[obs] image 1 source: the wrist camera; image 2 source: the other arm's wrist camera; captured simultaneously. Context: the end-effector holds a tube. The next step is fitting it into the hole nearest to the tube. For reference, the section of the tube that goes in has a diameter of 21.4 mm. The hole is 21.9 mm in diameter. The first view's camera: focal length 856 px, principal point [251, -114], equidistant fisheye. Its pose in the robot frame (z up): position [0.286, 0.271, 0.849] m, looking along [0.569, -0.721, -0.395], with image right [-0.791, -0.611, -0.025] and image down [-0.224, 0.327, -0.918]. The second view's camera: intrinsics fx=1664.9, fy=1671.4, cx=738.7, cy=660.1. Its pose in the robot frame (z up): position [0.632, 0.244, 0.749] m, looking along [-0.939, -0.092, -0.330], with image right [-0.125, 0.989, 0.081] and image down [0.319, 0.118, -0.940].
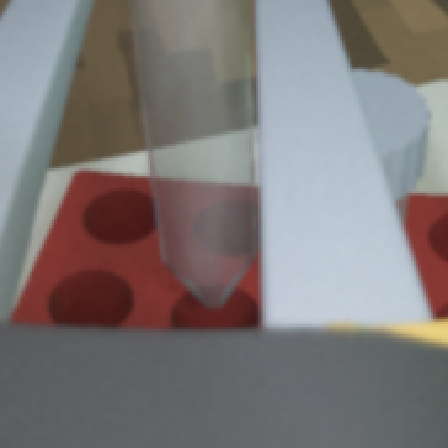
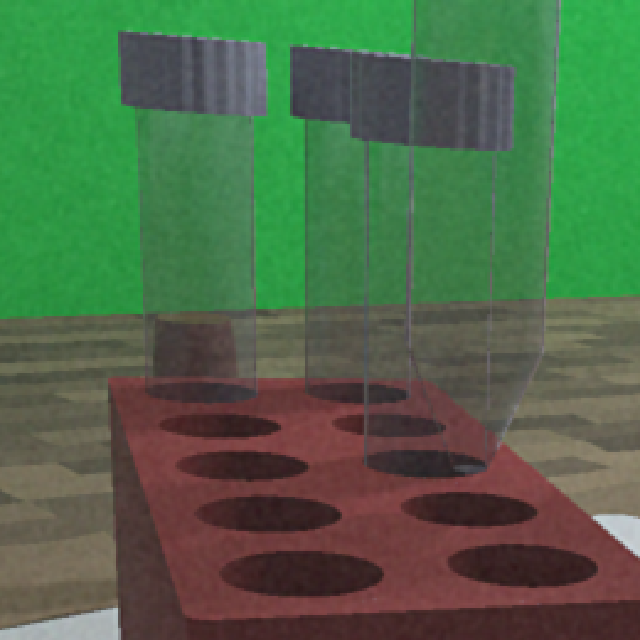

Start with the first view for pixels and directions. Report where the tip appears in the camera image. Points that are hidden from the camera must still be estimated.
[214, 300]

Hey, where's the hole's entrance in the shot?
[215, 317]

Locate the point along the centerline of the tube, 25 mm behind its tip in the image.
[207, 229]

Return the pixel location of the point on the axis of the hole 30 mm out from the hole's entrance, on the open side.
[208, 234]

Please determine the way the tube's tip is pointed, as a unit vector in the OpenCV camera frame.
[0.03, 0.92, 0.40]

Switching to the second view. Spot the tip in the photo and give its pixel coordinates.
[470, 468]

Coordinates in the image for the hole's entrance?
[469, 509]

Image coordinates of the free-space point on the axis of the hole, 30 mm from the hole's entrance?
[474, 320]

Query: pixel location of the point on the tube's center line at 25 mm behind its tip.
[476, 310]

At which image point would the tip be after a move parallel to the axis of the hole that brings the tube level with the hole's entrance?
[469, 509]

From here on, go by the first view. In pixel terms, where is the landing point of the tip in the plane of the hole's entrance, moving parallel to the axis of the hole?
[215, 316]
